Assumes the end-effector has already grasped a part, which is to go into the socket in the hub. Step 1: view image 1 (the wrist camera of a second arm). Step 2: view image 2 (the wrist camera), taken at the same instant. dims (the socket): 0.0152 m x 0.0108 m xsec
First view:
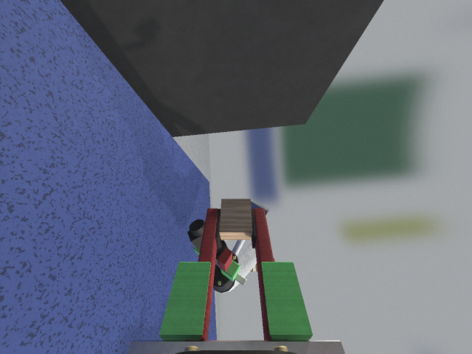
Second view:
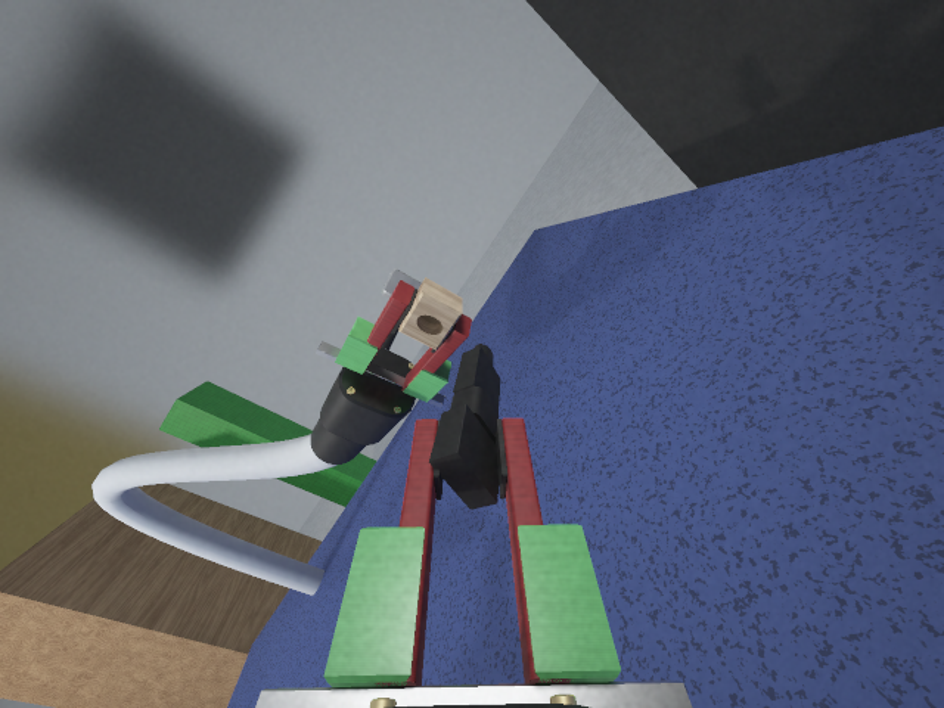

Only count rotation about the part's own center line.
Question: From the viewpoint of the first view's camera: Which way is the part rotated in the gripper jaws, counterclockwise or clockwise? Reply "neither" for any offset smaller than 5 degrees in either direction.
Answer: clockwise

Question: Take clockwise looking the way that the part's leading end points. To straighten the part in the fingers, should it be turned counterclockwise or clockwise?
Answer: clockwise

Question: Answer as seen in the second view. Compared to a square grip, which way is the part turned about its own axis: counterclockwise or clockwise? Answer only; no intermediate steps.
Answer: counterclockwise
